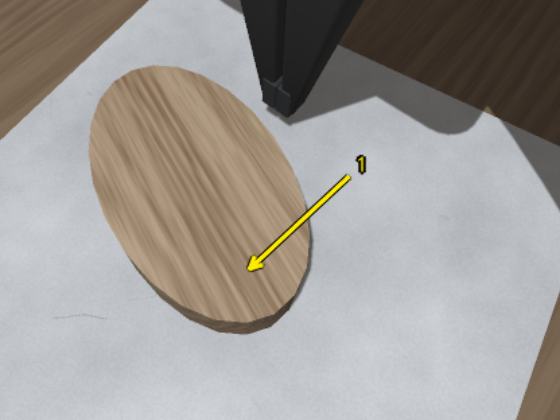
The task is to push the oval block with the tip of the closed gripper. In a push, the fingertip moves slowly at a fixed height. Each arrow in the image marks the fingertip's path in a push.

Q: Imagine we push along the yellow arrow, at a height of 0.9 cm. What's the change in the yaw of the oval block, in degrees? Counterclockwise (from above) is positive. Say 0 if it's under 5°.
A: -30
